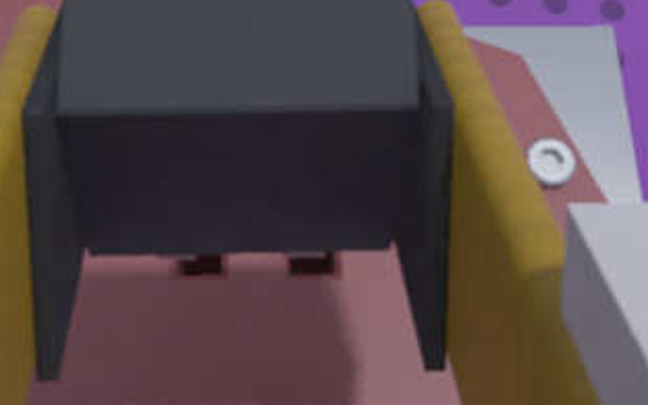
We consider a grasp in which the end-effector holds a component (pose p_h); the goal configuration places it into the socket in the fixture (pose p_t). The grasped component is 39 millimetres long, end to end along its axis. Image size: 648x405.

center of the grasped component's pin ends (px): (240, 239)
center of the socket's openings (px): (255, 250)
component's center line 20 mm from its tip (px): (239, 144)
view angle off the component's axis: 22°
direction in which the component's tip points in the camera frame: [-0.02, 0.59, 0.81]
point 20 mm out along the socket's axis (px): (252, 175)
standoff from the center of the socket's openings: 17.3 mm
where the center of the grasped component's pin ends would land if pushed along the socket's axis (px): (244, 299)
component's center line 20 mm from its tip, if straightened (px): (234, 151)
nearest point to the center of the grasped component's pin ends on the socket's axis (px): (252, 186)
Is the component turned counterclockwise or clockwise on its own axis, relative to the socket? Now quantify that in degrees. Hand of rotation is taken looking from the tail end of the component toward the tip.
counterclockwise, 1°
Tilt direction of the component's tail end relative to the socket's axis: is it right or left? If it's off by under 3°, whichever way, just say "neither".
neither
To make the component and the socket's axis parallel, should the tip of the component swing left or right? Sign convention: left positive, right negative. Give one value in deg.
-1
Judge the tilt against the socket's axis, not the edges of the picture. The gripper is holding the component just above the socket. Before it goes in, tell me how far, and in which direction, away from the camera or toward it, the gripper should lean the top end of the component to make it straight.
2 degrees, toward the camera
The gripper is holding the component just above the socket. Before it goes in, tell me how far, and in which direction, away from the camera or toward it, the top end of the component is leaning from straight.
2 degrees, away from the camera
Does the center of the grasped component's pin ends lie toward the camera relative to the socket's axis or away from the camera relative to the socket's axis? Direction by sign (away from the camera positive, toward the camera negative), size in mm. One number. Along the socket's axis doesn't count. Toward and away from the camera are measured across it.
-5.2
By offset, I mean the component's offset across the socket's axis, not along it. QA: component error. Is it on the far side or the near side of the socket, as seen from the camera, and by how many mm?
Near side, 5.2 mm
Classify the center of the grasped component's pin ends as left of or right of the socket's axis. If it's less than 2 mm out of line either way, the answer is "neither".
neither
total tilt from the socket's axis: 2°
